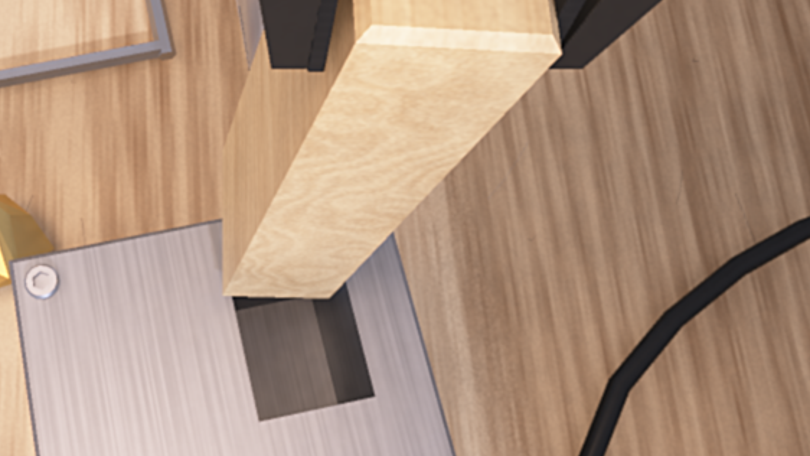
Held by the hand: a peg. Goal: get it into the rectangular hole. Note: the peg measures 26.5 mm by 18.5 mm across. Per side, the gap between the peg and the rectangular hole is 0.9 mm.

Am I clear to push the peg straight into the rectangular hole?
No. Tilt the peg's top 6° left, pivoting on its leading end. Roll it 12° counterclockwise, as seen from its top. Move the peg 4 mm right and 18 mm toward the bottom of the picture. Then slide it straight in.

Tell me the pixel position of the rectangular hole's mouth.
[298, 327]

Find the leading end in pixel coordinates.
[273, 225]

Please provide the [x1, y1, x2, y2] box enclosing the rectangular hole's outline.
[224, 238, 375, 422]

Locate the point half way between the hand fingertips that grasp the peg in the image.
[418, 0]

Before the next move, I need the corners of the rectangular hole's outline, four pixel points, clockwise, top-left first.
[224, 261], [334, 238], [375, 396], [258, 422]

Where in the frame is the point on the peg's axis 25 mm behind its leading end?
[299, 179]

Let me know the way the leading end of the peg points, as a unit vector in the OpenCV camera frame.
[-0.11, 0.37, 0.92]

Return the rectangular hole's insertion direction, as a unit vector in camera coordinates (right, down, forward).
[-0.01, 0.37, 0.93]

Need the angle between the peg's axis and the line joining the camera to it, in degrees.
19

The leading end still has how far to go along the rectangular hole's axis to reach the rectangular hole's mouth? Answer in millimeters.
Unclear when looking along the axis: roughly 0 to 9 mm. A look from the side would help.

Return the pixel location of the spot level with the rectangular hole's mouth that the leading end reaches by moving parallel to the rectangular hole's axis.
[272, 228]
